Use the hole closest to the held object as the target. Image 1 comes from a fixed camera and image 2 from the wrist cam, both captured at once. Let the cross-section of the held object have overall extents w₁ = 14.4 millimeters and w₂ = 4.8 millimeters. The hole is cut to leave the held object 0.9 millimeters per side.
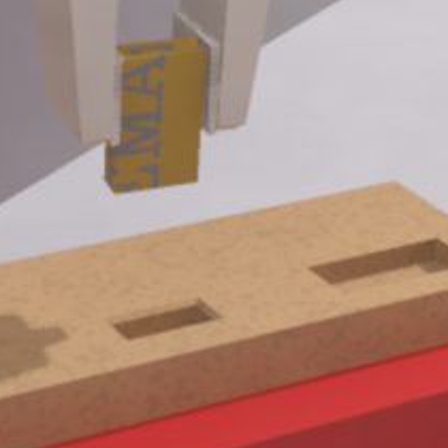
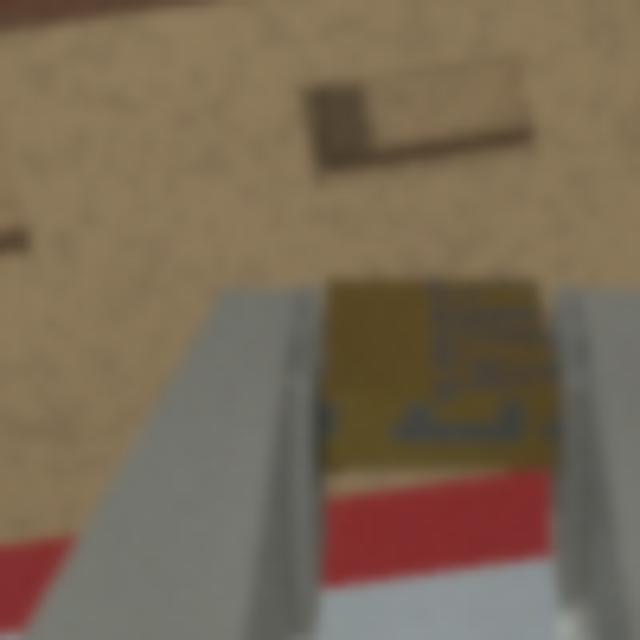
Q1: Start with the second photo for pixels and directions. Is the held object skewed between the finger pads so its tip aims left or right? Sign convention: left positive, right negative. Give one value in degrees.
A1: 2

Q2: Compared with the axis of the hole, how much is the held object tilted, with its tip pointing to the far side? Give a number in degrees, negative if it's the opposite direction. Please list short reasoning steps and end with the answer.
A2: If it were straight, the held object would be seen about 23° from end-on
It's seen about 17° from end-on
Its back end leans 23 - 17 = 6° to the near side, so its tip points to the far side
Answer: 6

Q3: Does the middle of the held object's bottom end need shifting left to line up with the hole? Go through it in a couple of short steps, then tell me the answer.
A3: Tip at (431, 310), hole at (424, 121)
Gap along the axis ≈ 21.6 mm
Pushed straight in, it lands at (432, 199)
Its miss has a component of 9.3 px right
Scale that way ≈ 13.11 px/mm
Offset = 9.3 / 13.11 = 0.7 mm
Answer: Yes

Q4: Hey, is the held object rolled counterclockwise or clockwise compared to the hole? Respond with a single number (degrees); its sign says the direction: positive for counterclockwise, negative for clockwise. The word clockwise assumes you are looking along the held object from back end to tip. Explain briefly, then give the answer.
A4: Across its tip, its midline runs from (327, 311) to (536, 309)
Matched to the hole, that would run from (328, 327) to (535, 293)
So it's rolled about 9° clockwise
Answer: -9

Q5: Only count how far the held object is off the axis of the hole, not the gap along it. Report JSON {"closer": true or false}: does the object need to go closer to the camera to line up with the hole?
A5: {"closer": true}

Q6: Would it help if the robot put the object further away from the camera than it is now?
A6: No

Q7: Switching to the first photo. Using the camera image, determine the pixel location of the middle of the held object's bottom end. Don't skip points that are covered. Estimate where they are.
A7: (150, 182)

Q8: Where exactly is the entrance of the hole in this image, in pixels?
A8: (163, 318)

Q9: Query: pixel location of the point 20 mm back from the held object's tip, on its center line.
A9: (156, 72)

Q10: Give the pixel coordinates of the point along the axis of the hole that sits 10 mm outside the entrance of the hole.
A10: (165, 263)

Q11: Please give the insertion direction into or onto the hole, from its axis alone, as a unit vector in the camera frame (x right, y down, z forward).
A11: [-0.05, 0.91, 0.41]

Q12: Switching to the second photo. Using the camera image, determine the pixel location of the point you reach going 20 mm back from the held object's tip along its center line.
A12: (439, 408)

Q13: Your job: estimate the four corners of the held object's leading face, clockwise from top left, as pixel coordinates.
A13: (326, 277), (536, 275), (536, 343), (327, 345)

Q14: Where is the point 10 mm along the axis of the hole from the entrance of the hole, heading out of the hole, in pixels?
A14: (423, 166)

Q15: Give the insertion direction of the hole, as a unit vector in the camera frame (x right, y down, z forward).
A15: [0.00, -0.24, 0.97]

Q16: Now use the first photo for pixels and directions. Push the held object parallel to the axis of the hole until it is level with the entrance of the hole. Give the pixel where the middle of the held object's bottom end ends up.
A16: (146, 302)

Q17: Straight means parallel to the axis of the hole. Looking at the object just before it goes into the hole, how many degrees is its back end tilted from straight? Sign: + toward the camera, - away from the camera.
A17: +6°
